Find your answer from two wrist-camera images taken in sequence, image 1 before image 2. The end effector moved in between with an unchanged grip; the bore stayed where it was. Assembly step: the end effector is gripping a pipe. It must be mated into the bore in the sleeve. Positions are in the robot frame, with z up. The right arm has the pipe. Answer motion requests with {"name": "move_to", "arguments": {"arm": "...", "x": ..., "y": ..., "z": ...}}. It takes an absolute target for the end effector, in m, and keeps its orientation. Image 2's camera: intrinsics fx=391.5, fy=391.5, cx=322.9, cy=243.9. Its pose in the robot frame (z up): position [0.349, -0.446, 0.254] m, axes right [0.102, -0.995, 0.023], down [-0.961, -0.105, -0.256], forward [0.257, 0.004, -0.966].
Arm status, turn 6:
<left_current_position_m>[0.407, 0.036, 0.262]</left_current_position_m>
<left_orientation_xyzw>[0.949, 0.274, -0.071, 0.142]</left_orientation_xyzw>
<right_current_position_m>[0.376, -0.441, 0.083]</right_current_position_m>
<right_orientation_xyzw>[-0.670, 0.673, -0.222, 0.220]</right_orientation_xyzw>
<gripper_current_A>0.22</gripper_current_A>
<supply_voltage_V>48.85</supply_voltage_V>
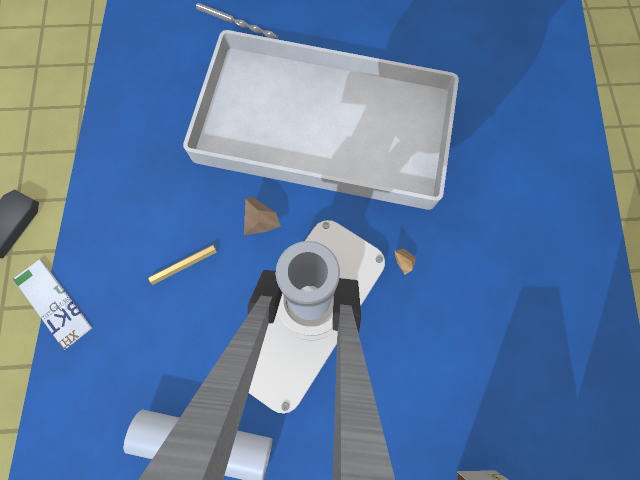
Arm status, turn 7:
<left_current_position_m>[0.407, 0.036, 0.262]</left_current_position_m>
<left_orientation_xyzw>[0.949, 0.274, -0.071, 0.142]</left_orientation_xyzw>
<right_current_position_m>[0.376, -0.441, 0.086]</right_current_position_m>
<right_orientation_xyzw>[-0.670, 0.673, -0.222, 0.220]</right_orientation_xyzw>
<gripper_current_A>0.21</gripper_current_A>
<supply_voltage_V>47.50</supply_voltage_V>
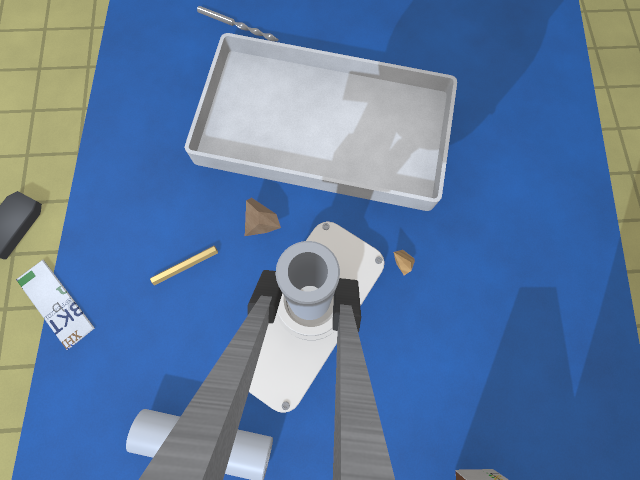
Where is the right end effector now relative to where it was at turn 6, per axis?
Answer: [0.000, 0.000, 0.003]
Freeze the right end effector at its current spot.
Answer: {"name": "move_to", "arguments": {"arm": "right", "x": 0.376, "y": -0.441, "z": 0.086}}
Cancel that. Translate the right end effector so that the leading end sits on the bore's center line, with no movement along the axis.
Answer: {"name": "move_to", "arguments": {"arm": "right", "x": 0.376, "y": -0.442, "z": 0.086}}
